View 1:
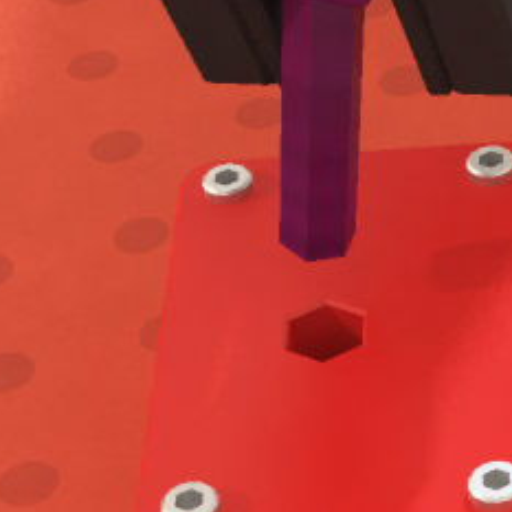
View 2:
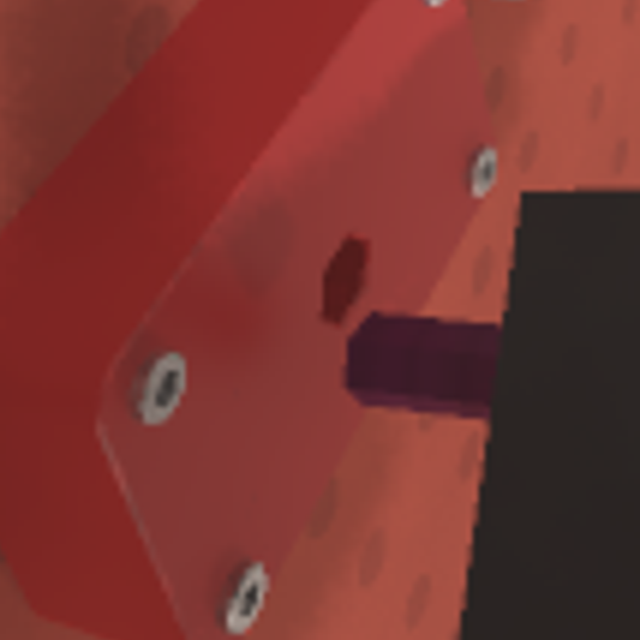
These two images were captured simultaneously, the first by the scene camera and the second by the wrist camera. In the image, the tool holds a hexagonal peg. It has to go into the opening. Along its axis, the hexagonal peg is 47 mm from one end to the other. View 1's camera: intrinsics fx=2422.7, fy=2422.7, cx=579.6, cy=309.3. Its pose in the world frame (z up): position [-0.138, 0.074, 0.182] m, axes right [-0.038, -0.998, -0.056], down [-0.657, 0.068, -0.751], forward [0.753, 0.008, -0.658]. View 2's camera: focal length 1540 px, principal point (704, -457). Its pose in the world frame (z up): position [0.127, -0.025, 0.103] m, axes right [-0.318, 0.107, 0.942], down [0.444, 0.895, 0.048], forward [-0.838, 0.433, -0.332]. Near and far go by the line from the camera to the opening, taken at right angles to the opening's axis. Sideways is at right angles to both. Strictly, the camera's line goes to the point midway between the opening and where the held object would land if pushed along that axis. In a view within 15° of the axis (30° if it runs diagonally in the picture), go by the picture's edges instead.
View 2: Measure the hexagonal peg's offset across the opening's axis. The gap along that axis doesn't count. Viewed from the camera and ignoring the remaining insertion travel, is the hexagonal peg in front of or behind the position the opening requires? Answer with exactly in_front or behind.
in_front

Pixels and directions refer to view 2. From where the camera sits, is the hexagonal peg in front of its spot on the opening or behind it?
in front

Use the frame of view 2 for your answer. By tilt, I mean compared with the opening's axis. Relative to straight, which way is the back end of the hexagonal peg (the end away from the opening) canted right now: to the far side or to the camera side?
Camera side

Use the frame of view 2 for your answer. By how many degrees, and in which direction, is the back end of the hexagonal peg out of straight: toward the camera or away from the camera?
6°, toward the camera

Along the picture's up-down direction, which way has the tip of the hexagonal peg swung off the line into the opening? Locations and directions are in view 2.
Downward

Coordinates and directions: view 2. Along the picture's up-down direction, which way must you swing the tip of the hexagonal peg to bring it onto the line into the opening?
Upward

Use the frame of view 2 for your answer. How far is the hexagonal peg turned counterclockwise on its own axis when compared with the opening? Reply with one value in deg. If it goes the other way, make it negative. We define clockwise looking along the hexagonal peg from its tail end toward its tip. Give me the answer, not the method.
-14

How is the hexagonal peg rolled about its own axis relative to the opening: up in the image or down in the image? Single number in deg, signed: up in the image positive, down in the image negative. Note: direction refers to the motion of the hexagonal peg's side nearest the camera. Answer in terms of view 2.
14
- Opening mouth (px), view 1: (324, 330)
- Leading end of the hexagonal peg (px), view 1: (317, 237)
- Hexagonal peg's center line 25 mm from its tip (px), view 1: (323, 35)
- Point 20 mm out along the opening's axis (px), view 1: (297, 171)
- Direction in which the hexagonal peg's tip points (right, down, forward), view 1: [-0.09, 0.73, 0.68]
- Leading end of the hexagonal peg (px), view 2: (366, 358)
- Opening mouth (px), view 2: (346, 279)
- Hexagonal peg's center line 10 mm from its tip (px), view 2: (459, 368)
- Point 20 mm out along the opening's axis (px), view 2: (530, 323)
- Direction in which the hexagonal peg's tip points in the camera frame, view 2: [-0.93, 0.10, 0.37]
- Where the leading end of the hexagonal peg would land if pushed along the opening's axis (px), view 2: (309, 343)
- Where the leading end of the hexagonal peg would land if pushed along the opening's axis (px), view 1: (325, 284)

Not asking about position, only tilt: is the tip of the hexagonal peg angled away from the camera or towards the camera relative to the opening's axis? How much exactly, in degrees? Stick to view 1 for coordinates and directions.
Away, 3°

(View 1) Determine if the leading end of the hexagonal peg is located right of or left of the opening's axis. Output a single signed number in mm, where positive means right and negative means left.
1

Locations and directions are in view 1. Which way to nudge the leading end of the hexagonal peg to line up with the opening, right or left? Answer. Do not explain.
Left
